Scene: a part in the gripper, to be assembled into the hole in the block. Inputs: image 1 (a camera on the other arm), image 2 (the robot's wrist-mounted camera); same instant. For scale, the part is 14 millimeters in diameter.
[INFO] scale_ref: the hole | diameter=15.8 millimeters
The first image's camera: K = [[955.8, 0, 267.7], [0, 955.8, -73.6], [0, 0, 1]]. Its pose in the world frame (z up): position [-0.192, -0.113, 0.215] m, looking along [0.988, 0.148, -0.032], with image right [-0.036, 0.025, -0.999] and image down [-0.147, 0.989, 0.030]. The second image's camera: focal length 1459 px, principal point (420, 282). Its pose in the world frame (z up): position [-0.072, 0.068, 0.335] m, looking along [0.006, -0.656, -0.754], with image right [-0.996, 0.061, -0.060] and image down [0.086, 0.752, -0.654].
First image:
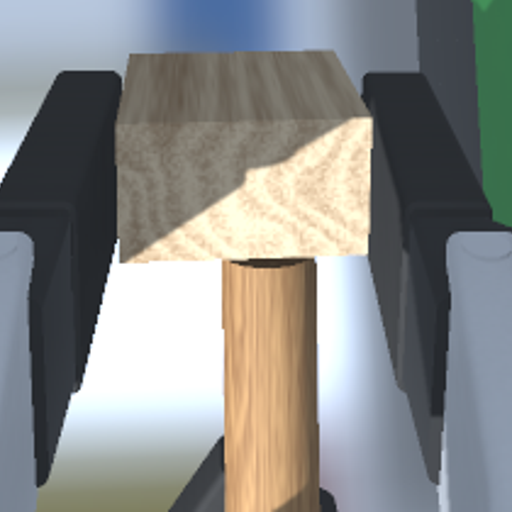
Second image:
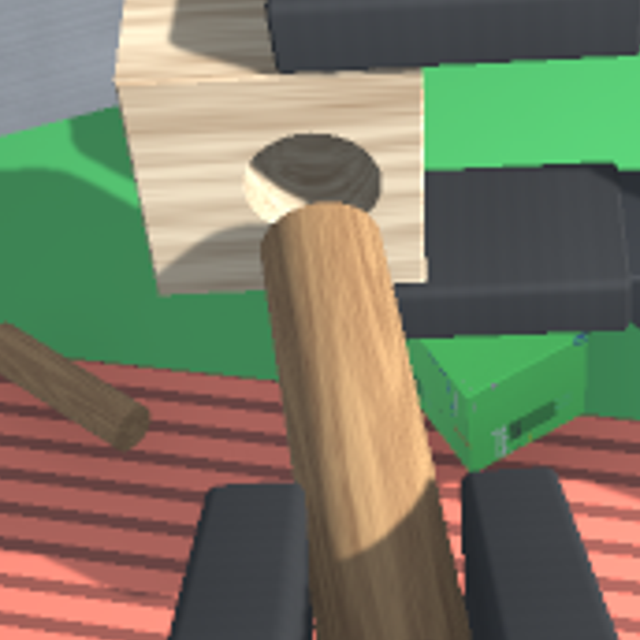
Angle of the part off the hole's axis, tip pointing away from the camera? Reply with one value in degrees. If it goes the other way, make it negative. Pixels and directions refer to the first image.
7
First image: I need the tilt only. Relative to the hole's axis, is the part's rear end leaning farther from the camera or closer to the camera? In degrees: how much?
7° closer
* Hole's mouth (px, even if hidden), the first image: (234, 218)
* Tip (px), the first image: (268, 250)
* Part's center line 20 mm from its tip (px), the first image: (270, 383)
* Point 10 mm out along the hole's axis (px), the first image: (234, 281)
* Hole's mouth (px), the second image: (313, 185)
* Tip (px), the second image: (321, 246)
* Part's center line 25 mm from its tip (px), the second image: (353, 418)
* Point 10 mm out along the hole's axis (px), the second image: (314, 247)
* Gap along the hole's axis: 0.0049 m
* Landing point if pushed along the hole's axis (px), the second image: (320, 216)
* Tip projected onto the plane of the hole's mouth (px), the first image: (268, 218)
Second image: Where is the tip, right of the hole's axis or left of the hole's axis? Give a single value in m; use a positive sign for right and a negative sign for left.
0.0008
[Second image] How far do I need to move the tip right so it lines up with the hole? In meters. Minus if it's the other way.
-0.0008
